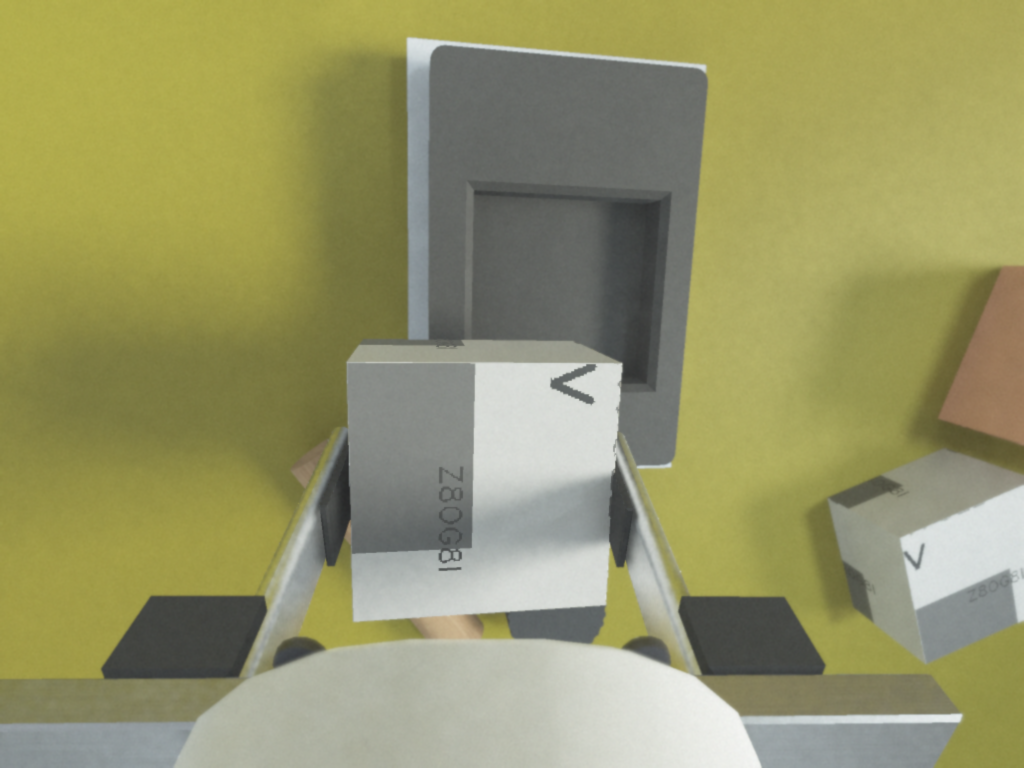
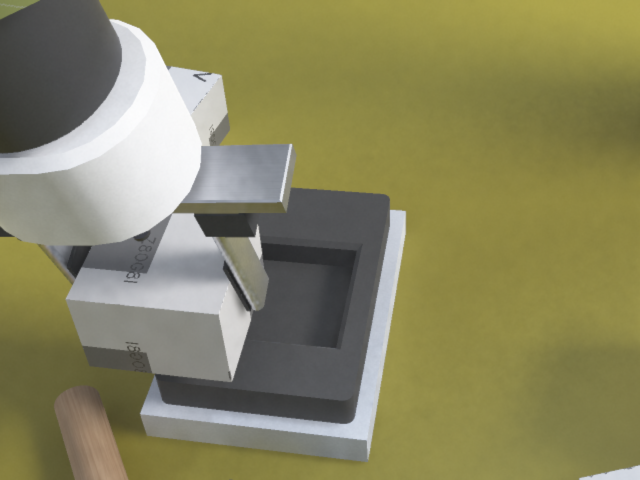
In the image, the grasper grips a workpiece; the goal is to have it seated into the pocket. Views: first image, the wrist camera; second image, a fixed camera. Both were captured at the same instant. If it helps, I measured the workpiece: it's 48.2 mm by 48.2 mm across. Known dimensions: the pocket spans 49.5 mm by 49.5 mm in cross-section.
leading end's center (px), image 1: (470, 441)
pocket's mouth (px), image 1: (567, 292)
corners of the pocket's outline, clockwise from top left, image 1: (474, 189), (664, 198), (649, 385), (471, 385)
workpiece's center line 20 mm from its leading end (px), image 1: (479, 470)
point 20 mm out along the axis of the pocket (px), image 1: (588, 296)
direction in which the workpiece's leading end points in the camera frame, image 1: [-0.16, -0.19, 0.97]
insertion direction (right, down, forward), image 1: [-0.15, -0.20, 0.97]
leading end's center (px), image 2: (180, 318)
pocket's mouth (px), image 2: (281, 287)
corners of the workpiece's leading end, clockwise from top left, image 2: (135, 262), (264, 274), (231, 382), (89, 366)
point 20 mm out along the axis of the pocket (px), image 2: (276, 249)
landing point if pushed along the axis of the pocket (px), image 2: (189, 352)
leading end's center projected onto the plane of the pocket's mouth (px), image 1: (464, 421)
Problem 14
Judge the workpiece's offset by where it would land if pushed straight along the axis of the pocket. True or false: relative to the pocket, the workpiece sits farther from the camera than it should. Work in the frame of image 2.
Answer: False
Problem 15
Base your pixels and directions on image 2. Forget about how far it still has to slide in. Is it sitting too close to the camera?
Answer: Yes
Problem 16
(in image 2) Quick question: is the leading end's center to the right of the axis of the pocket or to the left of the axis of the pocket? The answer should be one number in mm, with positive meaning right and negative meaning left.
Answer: -37
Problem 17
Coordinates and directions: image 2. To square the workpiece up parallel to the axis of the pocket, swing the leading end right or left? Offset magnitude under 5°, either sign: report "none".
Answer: none
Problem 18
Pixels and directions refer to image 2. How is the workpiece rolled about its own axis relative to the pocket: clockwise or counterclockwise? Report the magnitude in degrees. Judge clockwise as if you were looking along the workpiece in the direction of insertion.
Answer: 0°
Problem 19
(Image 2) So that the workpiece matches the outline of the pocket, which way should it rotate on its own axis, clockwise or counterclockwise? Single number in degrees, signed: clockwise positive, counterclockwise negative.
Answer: 0
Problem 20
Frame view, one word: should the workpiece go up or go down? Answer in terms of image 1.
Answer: up
